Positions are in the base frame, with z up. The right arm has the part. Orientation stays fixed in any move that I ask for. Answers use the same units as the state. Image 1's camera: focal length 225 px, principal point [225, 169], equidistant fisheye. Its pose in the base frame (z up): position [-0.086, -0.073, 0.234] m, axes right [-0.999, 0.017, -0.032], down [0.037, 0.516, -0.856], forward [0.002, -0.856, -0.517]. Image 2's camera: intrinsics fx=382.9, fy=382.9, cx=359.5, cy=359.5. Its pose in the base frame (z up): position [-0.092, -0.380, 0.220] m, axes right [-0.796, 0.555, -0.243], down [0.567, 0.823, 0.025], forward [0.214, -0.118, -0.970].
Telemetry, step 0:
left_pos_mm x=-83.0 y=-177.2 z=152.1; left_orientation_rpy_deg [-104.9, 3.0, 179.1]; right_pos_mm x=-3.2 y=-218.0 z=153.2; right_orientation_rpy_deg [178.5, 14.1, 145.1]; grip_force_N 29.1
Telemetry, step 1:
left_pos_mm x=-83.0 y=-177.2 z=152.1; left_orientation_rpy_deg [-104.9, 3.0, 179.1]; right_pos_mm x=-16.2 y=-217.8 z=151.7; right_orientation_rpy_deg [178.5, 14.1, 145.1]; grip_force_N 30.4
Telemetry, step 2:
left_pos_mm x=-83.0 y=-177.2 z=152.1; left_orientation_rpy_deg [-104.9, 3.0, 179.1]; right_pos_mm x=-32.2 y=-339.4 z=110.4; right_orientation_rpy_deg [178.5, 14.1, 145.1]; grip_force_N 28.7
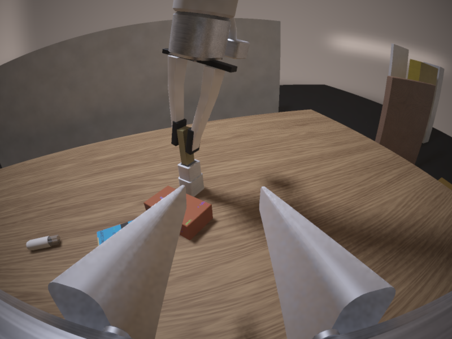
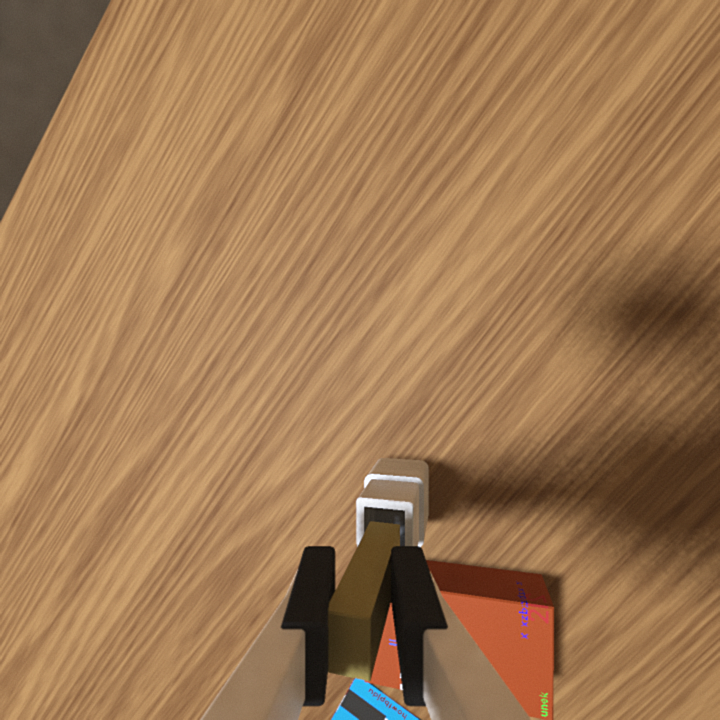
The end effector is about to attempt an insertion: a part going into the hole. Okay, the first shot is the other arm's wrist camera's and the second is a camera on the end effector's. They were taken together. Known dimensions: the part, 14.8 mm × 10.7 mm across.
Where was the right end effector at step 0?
x=-3.2 y=-218.0 z=153.2
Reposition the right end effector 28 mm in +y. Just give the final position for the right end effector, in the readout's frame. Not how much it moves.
x=-32.2 y=-311.4 z=110.4
